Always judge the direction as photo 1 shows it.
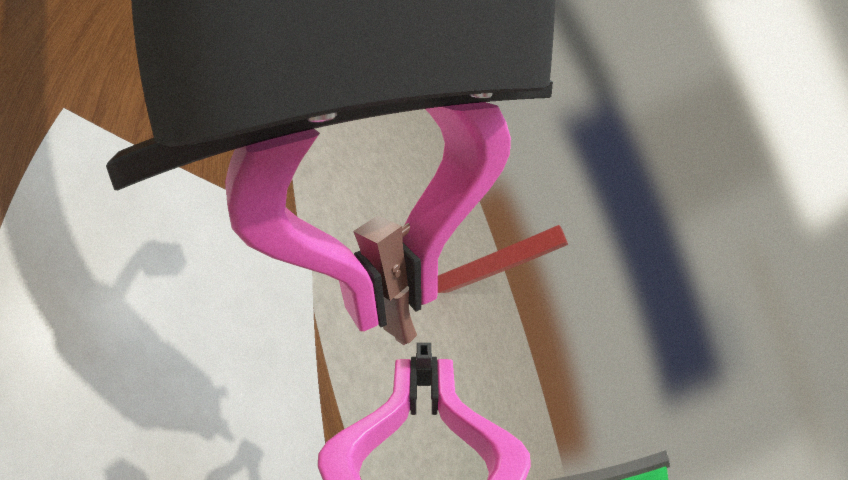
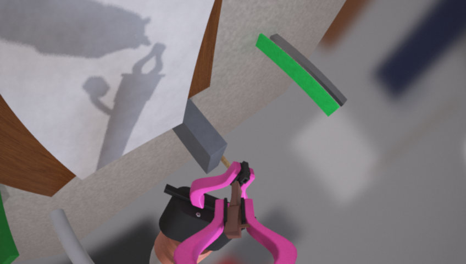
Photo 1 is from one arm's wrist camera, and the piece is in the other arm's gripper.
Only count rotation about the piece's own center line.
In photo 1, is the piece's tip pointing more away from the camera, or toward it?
Away

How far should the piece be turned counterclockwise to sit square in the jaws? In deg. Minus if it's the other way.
-17
